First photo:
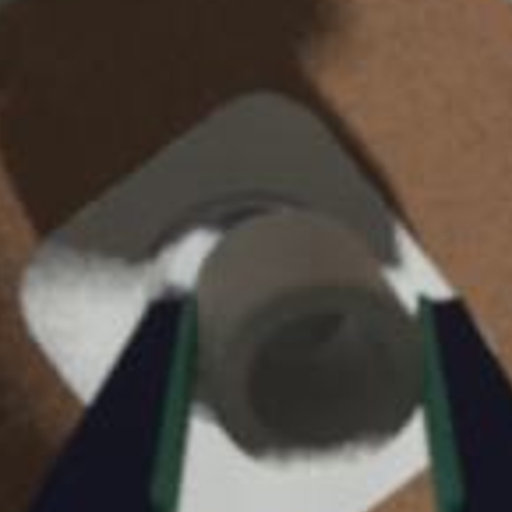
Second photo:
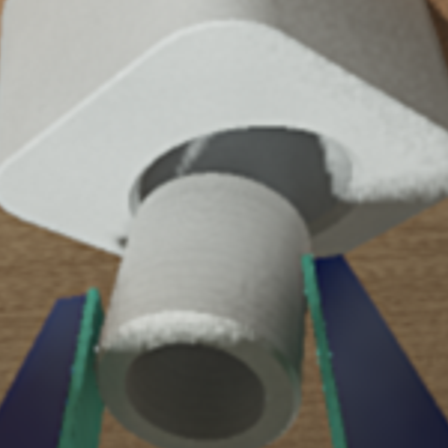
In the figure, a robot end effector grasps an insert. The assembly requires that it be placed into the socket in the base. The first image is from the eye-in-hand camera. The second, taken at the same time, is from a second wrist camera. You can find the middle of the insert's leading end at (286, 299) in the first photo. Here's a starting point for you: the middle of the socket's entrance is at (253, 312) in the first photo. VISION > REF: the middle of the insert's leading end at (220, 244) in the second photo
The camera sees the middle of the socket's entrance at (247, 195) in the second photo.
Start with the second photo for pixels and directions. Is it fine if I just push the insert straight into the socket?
No. Swing the insert's rear end 11° right and 19° to the far side, pivoting on its leading end. Move the insert 4.4 mm right and 2.4 mm to the near side. Then slide it straight in.
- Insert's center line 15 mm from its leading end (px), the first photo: (306, 346)
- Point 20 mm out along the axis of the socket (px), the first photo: (245, 323)
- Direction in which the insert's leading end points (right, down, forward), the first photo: [-0.18, -0.12, 0.98]
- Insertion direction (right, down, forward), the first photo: [-0.01, 0.22, 0.98]
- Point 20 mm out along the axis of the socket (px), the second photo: (265, 333)
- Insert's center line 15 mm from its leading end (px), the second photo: (206, 329)
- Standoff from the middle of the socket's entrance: 5.6 mm
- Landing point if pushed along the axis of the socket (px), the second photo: (216, 208)
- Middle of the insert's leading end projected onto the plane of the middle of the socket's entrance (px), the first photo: (287, 297)
